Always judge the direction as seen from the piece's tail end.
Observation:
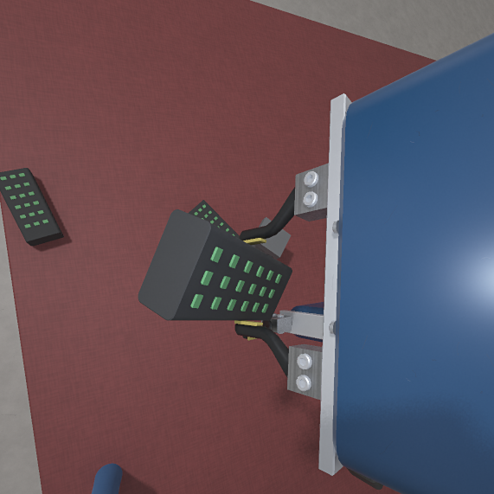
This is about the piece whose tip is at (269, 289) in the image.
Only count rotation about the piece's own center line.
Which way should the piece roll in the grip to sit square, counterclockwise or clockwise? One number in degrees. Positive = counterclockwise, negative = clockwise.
23

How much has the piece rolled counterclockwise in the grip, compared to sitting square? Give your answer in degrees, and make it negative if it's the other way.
-23
